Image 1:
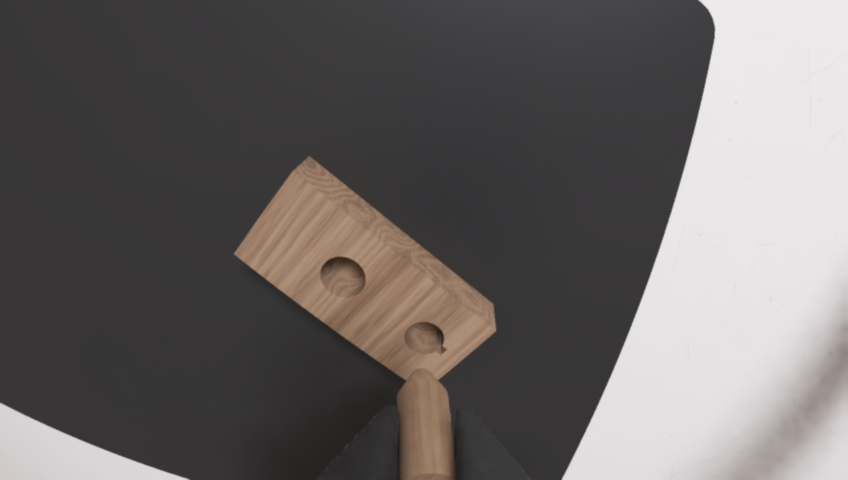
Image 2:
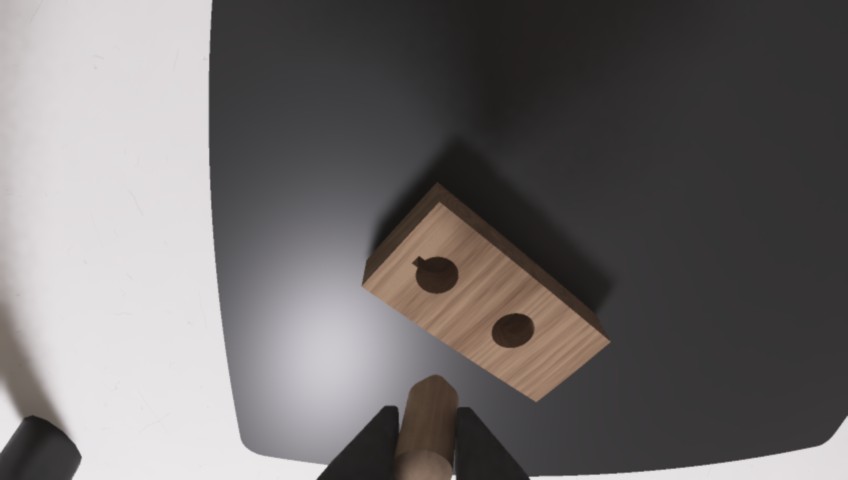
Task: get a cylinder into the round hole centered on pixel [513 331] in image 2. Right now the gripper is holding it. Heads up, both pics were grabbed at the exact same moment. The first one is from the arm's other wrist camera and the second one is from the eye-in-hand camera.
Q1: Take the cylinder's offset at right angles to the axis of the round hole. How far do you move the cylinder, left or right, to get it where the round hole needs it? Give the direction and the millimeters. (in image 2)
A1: 26.6 mm right
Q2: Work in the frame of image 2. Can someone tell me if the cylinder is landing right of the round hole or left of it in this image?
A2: It's landing left of it.
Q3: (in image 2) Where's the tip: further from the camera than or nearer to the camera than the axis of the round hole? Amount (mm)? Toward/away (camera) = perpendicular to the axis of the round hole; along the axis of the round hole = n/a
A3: Nearer, 15.2 mm
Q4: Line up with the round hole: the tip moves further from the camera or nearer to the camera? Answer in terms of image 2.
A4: Further
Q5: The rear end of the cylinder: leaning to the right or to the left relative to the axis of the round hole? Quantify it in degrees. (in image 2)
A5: Left, 5°
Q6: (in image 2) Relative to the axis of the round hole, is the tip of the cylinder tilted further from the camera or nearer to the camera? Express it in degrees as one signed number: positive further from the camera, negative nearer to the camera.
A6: 10
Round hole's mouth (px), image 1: [342, 277]
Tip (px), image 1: [421, 374]
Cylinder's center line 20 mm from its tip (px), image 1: [425, 433]
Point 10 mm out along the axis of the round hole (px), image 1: [336, 292]
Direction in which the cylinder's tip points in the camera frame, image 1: [-0.06, -0.54, 0.84]
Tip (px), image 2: [435, 382]
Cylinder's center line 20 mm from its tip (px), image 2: [429, 427]
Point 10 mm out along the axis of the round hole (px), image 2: [518, 348]
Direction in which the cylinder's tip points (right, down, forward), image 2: [0.10, -0.31, 0.95]
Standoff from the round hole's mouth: 36.1 mm
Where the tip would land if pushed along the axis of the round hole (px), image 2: [432, 310]
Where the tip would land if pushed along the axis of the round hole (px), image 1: [428, 306]
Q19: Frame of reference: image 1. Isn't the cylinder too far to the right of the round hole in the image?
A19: Yes
